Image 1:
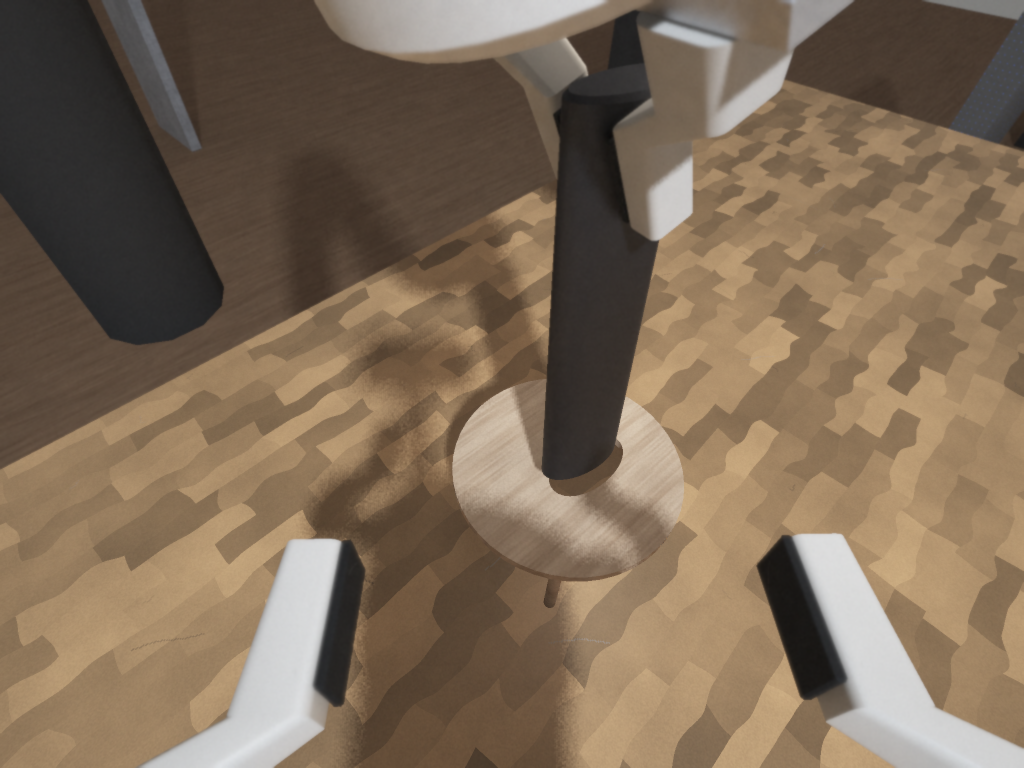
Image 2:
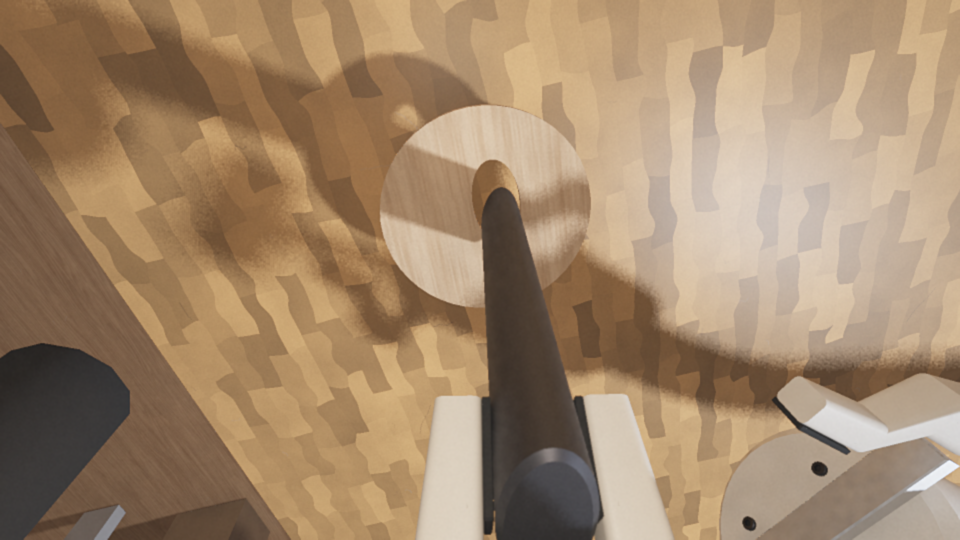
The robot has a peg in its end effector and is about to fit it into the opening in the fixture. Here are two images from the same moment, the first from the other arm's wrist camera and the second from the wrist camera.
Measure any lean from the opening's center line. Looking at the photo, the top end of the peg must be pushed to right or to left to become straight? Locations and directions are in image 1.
right
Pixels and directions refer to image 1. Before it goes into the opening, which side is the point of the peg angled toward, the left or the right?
It's angled toward the right.
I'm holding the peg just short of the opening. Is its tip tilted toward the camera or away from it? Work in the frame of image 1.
Toward the camera.
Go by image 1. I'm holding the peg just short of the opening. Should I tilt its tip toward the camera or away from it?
Away from the camera.
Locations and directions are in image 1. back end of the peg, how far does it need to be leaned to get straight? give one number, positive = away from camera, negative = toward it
-2°
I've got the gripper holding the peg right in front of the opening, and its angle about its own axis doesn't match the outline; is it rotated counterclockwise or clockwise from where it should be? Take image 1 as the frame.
It's rotated 9° clockwise from where it should be.
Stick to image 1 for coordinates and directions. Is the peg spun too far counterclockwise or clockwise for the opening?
Clockwise
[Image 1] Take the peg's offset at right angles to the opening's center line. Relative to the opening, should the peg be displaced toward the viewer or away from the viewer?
Away from the viewer
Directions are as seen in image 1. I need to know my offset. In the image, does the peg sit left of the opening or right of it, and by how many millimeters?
Left of it, 3.6 mm
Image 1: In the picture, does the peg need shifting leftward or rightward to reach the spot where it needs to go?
It needs shifting rightward.
